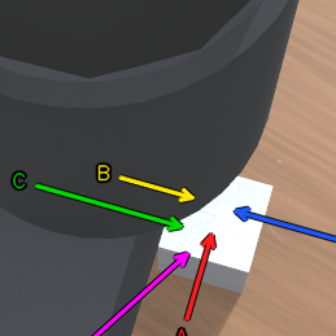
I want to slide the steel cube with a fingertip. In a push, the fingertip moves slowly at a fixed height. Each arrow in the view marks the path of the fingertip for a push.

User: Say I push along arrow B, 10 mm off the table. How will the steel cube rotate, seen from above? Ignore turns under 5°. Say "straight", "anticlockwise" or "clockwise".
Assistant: clockwise
